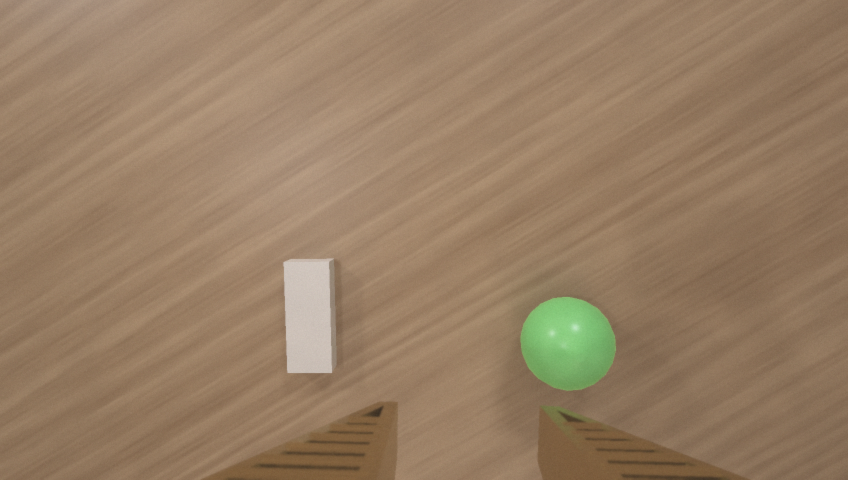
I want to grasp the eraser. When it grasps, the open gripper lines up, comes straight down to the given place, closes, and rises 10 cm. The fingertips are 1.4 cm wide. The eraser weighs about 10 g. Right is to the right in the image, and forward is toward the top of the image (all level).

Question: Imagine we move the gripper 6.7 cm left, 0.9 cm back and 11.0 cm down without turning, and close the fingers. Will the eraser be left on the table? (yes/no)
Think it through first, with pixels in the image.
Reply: Open fingertips: (273, 338) and (346, 339)
Their height above the table: 0.9 cm
Way in: clear.
The fingers overlap it by 0.3 cm from their tips.
Width at the pads: 2.1 cm
Once gripped, the pads press on it head-on.
Weight: about 10 g
Center of mass: (311, 315), 1.1 cm horizontally from the middle of where it's gripped
The pads can hold that.
Answer: no

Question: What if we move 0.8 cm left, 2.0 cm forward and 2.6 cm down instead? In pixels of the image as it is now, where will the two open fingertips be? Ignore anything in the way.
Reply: (375, 325) and (493, 328)
